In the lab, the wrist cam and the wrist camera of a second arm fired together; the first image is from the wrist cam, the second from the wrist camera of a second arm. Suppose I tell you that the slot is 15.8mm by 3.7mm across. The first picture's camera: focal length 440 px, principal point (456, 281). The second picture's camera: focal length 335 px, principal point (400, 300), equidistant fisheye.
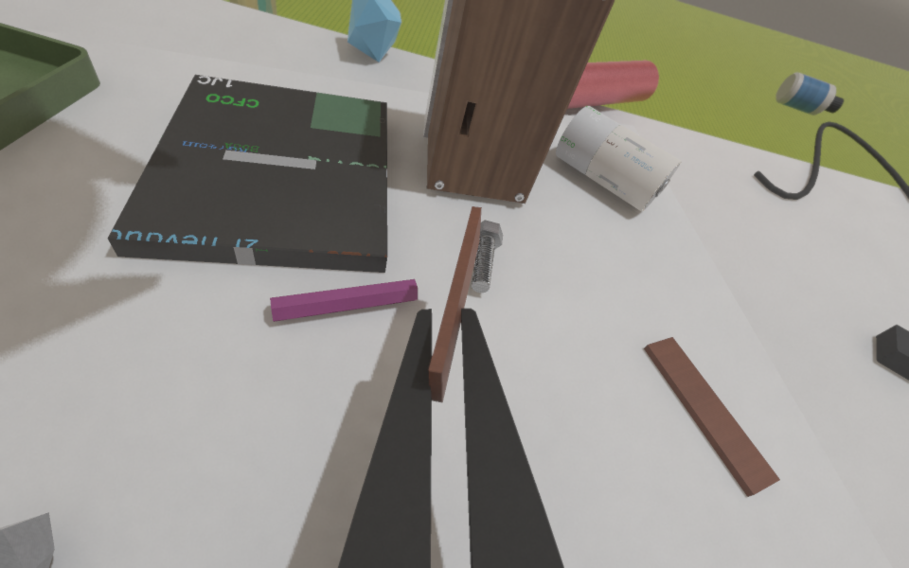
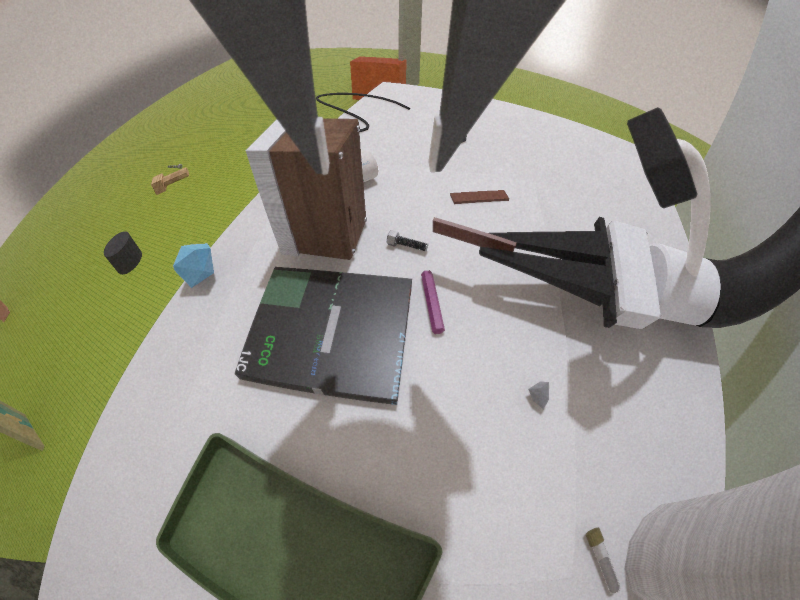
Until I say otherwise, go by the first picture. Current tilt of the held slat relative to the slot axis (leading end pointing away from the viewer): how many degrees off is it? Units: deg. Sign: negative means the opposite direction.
5
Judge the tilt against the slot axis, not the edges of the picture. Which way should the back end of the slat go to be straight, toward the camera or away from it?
Away from the camera, by 5°.
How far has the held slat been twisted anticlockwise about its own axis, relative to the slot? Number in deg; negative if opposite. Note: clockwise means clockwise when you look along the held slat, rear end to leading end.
12
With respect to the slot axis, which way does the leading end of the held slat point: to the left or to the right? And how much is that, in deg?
Right, 12°
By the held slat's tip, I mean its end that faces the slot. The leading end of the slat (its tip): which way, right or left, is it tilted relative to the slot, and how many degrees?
Right, 12°
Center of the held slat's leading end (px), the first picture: (475, 224)
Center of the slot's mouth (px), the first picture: (467, 119)
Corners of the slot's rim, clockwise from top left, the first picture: (467, 102), (476, 104), (467, 136), (459, 134)
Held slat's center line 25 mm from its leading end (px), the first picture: (463, 276)
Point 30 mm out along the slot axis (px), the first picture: (470, 161)
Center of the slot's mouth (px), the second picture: (350, 214)
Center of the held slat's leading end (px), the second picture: (433, 224)
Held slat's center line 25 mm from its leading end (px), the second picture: (464, 234)
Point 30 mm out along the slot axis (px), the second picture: (387, 218)
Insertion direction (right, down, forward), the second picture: [-0.98, -0.16, 0.10]
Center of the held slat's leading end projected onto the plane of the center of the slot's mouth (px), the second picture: (350, 214)
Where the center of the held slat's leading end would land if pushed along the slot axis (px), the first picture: (467, 119)
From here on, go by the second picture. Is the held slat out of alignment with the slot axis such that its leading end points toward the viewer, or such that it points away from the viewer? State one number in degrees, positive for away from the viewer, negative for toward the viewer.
10
